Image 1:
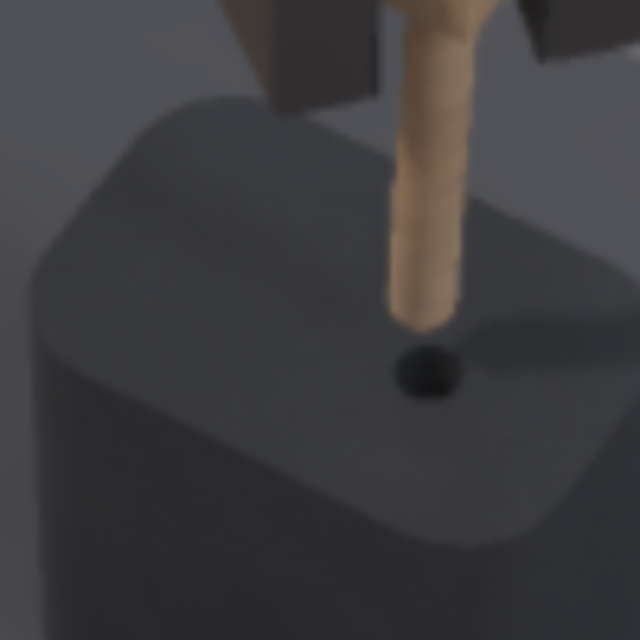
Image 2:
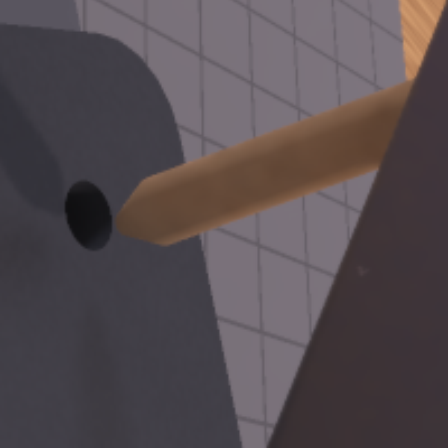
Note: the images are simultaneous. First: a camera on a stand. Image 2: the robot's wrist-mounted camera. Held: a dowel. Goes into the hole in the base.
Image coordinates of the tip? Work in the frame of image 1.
(420, 323)
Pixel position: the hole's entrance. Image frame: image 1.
(428, 373)
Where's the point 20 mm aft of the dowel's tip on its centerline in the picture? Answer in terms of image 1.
(430, 174)
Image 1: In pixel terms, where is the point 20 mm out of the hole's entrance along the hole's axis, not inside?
(431, 217)
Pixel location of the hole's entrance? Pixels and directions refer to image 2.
(89, 215)
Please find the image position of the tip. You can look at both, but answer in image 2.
(122, 224)
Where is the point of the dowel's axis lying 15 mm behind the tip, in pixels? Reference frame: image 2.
(289, 163)
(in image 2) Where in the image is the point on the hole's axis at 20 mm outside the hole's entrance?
(307, 146)
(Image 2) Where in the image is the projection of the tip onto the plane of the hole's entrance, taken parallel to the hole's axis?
(81, 236)
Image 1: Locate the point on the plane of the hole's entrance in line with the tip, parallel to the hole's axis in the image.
(419, 352)
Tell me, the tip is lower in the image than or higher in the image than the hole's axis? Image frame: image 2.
lower
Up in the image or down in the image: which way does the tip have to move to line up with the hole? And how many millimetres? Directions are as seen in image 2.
1.4 mm up
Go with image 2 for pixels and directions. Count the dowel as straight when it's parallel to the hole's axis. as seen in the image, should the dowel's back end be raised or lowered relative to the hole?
it should be lowered.
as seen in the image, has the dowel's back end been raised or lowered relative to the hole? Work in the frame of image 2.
it's been raised.
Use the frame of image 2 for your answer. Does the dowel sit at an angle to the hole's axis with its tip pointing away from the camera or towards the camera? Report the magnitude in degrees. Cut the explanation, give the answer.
1° towards
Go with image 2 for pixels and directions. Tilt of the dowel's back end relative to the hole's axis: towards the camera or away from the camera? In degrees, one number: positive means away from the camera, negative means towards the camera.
1
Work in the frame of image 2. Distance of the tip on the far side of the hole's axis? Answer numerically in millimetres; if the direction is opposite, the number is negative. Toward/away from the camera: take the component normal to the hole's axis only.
-1.6
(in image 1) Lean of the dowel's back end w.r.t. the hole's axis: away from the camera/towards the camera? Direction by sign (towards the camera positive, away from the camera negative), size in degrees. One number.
2
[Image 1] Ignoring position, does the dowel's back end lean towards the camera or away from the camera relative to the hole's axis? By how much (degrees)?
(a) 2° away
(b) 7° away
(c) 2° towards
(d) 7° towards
c
